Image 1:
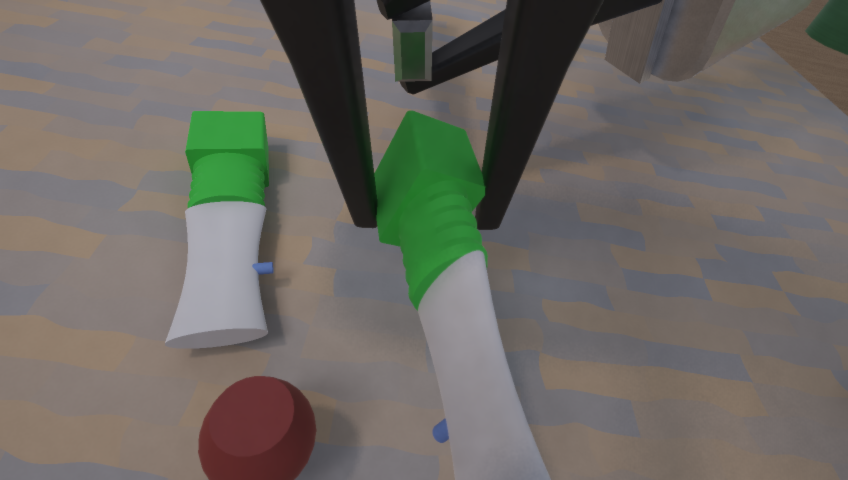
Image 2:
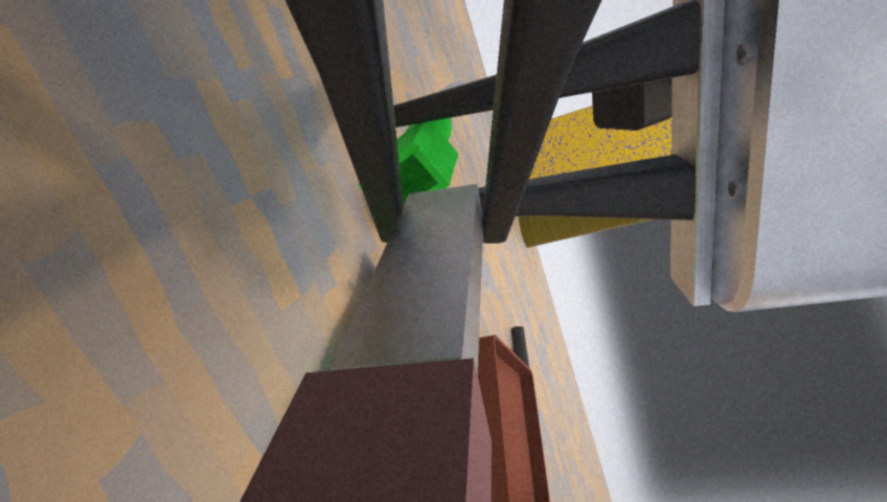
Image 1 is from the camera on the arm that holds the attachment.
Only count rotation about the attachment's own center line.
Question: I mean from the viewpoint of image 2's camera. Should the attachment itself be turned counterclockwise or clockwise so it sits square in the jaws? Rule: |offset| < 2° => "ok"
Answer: clockwise

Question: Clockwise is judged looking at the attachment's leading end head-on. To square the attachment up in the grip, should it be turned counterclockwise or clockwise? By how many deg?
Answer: clockwise, 27°

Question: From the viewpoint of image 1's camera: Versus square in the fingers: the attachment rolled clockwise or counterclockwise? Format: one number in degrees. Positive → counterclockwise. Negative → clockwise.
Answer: -27

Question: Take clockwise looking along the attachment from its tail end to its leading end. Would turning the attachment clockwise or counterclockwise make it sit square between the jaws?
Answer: counterclockwise
